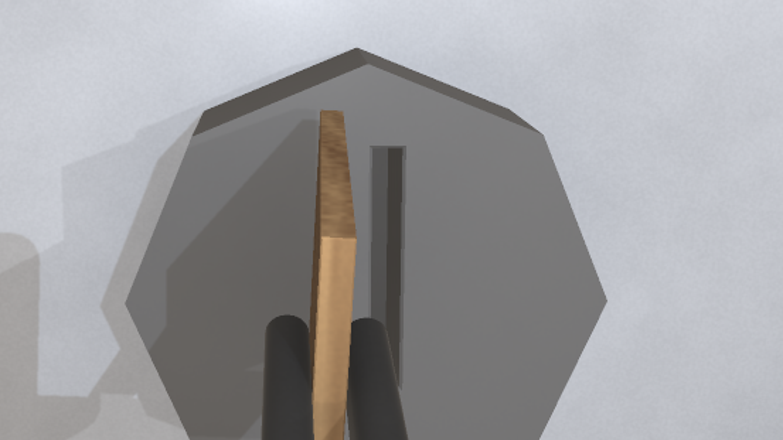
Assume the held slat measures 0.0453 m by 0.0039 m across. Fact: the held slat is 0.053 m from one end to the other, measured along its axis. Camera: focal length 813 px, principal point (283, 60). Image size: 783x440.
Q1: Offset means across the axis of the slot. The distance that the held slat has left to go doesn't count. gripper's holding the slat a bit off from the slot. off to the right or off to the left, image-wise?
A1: to the left
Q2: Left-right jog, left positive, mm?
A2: -9.3 mm
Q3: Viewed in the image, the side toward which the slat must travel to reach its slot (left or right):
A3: Right
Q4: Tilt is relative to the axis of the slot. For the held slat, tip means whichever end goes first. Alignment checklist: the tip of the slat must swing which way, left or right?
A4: left
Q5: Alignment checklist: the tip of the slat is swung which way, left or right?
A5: right
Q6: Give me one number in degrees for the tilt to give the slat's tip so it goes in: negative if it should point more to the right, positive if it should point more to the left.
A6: +3°
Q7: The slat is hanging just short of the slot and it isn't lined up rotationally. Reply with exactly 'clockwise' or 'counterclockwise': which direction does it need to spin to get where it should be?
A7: counterclockwise
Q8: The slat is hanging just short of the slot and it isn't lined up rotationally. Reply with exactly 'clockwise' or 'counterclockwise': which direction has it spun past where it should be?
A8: clockwise
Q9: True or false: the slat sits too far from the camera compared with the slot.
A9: False
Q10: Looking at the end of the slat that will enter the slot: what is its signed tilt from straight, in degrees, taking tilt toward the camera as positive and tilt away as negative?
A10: 3°
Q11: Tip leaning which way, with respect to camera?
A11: Toward the camera.
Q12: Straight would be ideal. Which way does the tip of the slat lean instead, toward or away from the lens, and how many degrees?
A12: Toward the lens, 3°
